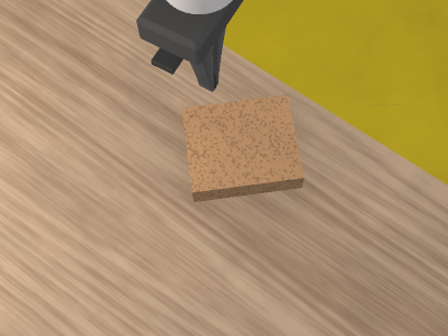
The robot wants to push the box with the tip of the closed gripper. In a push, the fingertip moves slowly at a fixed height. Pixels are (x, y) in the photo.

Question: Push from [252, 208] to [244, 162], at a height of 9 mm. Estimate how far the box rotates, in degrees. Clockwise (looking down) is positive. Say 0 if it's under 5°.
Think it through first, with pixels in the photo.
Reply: In the photo, it goes mostly up.
The center of mass is at [241, 147].
The push's line passes through the center of mass.
Pushing up, through the center of mass, slides it with almost no turn.
Answer: 0
